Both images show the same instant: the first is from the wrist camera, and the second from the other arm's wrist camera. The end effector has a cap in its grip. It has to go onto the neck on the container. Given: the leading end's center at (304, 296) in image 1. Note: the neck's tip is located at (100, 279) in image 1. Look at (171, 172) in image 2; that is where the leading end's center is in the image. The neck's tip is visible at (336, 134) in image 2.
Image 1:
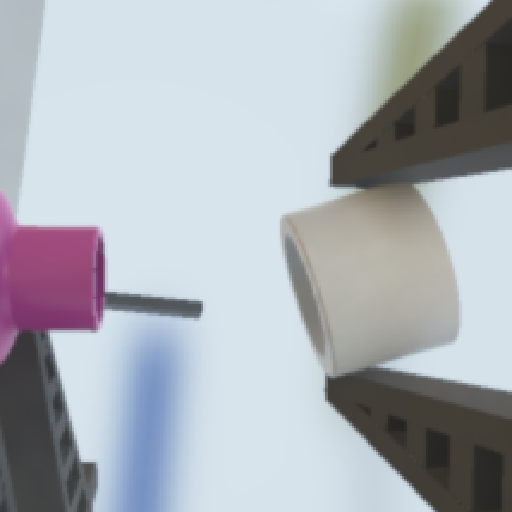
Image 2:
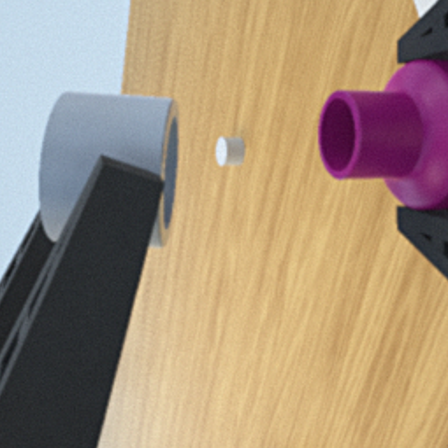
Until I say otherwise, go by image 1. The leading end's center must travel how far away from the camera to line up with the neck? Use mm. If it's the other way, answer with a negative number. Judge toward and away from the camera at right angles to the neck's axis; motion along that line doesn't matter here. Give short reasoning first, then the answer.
Image 1: leading end at (304, 296), neck at (100, 279)
Image 2: leading end at (171, 172), neck at (336, 134)
Let g be the gap along the axis, d the offset away from image 1's camera, and s the offset downward in image 1
s ≈ 1.7 mm
In image 1 it looks 23.7 mm out along the axis: 0.99 g + 0.12 d = 23.7
In image 2 it looks 5.0 mm across the axis (down is positive): -0.97 d + 0.23 s = 5.0
Solving: g = 24.5 mm, d = -4.8 mm
Answer: 4.8
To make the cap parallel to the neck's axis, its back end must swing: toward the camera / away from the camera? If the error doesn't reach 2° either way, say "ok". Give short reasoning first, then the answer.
If it were straight, the cap would be seen about 98° from end-on
It's seen about 98° from end-on
Its back end leans 98 - 98 = 0°
Answer: ok
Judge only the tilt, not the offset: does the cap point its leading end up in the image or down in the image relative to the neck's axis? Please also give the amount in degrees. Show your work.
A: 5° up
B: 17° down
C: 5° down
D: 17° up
Leading end at (304, 296)
10 mm back along its center line: (389, 271)
If it were straight, that would be at (392, 297)
The difference has a component of 25.9 px up in the image
At about 8.7 px/mm, that's 25.9 / 8.7 = 3.0 mm
Its back end leans asin(3.0 / 10) = 17° that way, so its leading end points down in the image
Answer: B
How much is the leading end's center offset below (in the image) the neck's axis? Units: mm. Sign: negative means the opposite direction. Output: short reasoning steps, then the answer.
Leading end at (304, 296), neck at (100, 279)
Gap along the axis ≈ 24.4 mm
Pushed straight on, it lands at (95, 292)
Its miss has a component of 13.8 px down in the image
Scale that way ≈ 8.23 px/mm
Offset = 13.8 / 8.23 = 1.7 mm
Answer: 1.7
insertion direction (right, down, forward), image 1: [-1.00, -0.02, 0.07]
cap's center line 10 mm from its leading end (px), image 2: (94, 167)
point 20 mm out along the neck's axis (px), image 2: (203, 134)
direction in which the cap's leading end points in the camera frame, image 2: [1.00, 0.07, 0.02]
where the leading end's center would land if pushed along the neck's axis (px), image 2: (338, 169)
